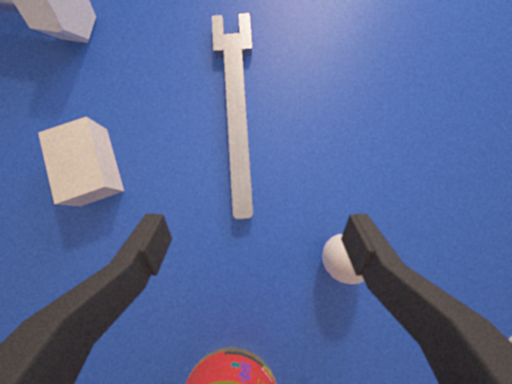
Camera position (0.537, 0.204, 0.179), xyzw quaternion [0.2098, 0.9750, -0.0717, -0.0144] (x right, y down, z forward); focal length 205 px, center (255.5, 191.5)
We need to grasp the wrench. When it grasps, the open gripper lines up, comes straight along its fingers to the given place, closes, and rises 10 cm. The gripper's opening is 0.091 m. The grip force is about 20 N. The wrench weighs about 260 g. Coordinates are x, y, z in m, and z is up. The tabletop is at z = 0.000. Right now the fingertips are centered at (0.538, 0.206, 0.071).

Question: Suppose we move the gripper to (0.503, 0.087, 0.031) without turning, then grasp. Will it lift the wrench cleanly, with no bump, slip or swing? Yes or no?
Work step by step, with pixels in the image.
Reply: Open fingertips: (179, 69) and (293, 69)
Their height above the table: 0.031 m
Way in: clear.
Between the pads: nothing. They close 0.021 m short of it.
Answer: No
